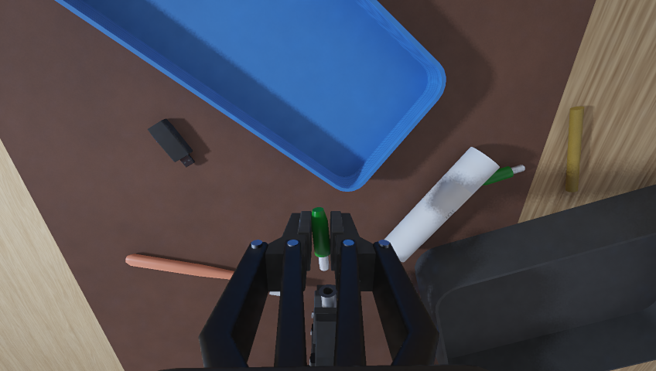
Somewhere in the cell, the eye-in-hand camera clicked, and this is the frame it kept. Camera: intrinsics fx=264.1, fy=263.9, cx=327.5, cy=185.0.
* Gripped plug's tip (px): (324, 268)
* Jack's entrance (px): (328, 290)
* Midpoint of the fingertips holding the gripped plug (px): (320, 228)
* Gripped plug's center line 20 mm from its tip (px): (321, 238)
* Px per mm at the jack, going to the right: 1.6
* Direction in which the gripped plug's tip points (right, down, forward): [0.09, 0.94, 0.34]
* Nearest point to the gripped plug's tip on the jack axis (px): (325, 264)
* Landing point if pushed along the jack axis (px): (327, 295)

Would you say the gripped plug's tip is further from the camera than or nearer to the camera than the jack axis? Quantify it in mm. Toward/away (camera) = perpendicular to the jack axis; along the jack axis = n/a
4.0 mm nearer
